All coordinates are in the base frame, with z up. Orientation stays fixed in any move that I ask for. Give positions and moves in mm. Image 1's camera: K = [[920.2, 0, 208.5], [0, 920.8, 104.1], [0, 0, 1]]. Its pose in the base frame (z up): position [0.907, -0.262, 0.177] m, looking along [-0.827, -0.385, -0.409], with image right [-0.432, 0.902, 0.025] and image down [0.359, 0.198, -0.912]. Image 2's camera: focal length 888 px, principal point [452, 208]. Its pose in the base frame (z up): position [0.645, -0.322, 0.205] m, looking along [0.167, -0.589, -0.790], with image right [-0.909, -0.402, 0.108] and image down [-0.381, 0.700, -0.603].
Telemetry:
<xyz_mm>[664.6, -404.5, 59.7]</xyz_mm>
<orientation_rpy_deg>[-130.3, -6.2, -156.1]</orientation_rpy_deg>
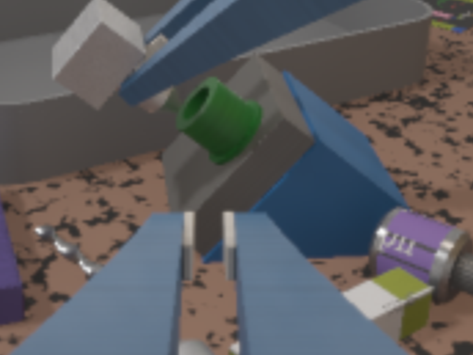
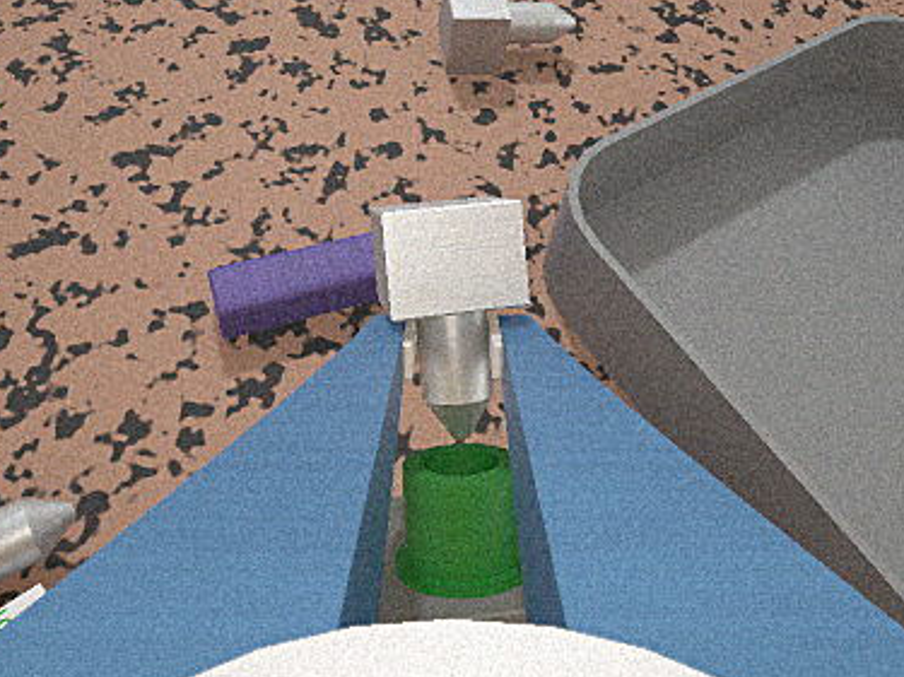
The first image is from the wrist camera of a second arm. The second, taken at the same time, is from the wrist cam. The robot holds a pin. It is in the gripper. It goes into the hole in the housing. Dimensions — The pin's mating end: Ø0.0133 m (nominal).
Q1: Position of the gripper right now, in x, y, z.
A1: [664.6, -404.5, 59.7]
